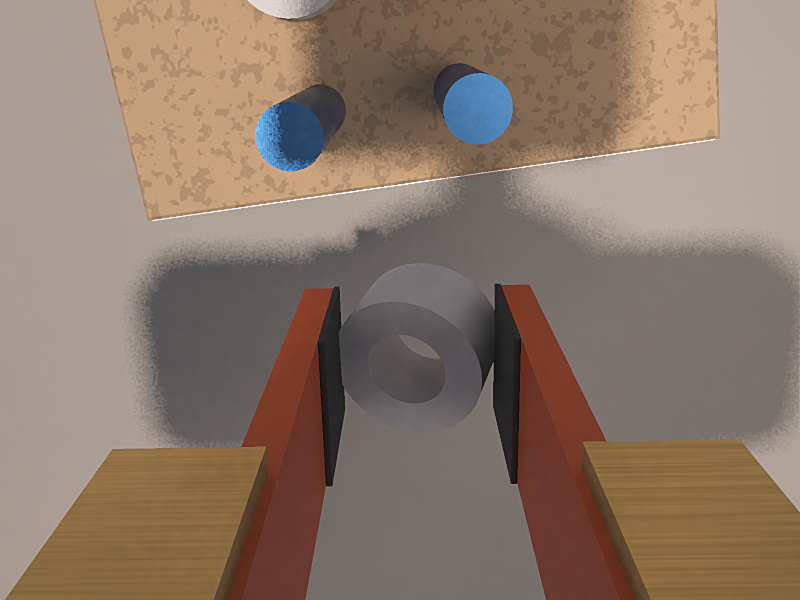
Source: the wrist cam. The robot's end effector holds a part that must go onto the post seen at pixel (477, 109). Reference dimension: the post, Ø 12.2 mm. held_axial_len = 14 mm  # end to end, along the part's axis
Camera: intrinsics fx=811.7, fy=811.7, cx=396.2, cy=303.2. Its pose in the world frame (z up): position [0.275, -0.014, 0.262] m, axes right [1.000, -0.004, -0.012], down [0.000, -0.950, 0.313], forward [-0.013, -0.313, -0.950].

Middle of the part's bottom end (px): (430, 326)
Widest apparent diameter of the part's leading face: 142 px
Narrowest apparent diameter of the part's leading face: 116 px
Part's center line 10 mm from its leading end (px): (413, 356)
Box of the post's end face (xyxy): [443, 73, 512, 144]
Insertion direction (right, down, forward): [0.01, -0.31, 0.95]
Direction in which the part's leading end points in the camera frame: [0.31, -0.48, 0.82]
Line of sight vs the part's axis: 35 deg
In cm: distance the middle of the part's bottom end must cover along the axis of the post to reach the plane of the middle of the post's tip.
Unclear when looking along the axis: probably 0 to 1.5 cm. A look from the side would settle it.
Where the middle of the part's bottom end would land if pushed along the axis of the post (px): (428, 306)
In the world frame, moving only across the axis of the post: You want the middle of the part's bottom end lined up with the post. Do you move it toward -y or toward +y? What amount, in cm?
+y, 3.6 cm
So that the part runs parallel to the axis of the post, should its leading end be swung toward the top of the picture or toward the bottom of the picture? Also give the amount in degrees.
Down, 11 deg
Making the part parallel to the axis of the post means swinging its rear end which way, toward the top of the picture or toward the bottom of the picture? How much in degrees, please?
Up, 11 deg
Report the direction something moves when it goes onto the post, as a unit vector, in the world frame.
[0.00, 0.00, -1.00]
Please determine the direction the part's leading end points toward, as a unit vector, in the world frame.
[0.30, 0.20, -0.93]
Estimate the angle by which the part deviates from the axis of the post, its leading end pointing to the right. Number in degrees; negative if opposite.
+18
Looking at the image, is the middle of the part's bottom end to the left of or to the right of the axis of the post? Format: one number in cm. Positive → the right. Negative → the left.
-0.8
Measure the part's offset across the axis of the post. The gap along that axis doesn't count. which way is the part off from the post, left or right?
left
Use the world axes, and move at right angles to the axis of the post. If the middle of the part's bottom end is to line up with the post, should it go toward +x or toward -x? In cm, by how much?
+x, 0.8 cm
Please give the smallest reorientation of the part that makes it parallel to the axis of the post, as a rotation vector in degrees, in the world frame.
[-12, 18, 0]
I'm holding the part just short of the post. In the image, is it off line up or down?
down
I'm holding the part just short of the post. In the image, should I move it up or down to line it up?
up
